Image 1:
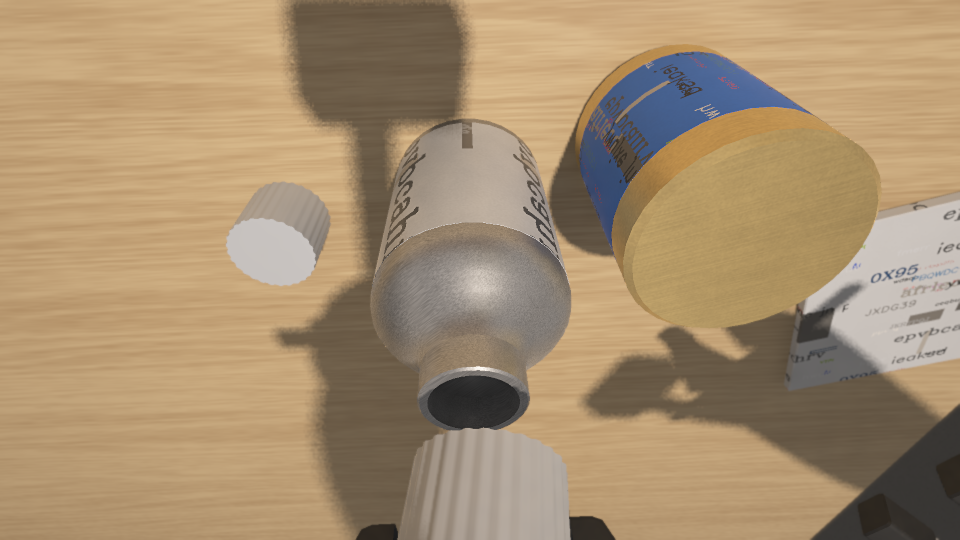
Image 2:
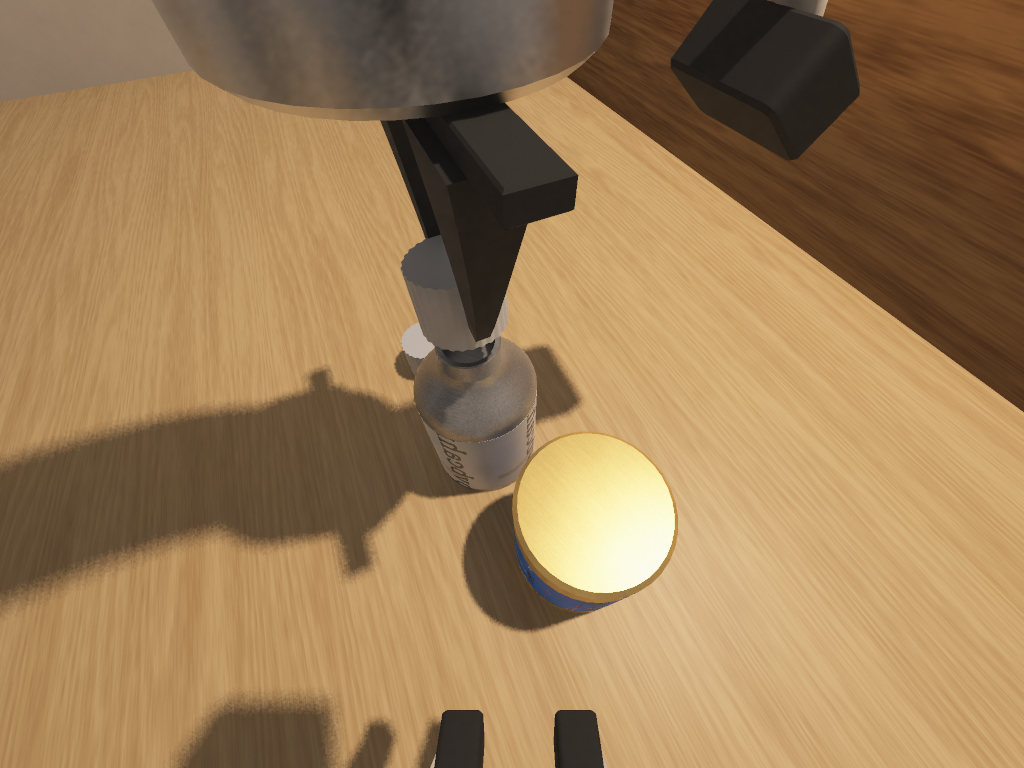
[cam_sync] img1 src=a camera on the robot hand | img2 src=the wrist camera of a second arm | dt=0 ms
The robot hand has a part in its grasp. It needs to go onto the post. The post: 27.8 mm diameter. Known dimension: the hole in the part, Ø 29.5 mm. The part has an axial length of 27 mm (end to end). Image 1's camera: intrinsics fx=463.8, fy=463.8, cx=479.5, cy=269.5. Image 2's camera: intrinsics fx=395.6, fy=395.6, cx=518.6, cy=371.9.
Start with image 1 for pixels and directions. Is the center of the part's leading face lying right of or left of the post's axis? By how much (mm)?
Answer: 3.2 mm right
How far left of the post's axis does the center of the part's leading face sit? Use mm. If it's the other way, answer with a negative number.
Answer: -3.2
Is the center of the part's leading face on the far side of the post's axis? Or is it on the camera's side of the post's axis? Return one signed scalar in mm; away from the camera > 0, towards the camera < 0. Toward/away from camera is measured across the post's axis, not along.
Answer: 0.2
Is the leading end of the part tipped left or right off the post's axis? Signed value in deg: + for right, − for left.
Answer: 6.9
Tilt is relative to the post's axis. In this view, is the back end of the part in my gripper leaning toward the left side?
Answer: Yes
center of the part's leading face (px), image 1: (489, 469)
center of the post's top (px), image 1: (473, 404)
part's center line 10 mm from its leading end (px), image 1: (486, 517)
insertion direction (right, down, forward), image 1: [-0.03, -0.64, 0.77]
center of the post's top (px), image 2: (467, 341)
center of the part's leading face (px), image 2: (465, 319)
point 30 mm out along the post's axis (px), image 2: (457, 287)
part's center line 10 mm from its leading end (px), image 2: (460, 298)
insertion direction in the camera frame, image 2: [0.01, 0.57, 0.82]
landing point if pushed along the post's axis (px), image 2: (470, 346)
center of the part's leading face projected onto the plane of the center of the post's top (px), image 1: (486, 404)
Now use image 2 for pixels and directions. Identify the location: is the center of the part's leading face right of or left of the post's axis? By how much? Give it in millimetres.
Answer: 0.5 mm right
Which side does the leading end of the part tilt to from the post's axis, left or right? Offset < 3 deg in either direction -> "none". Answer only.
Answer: none
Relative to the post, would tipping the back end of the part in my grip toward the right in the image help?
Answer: Yes
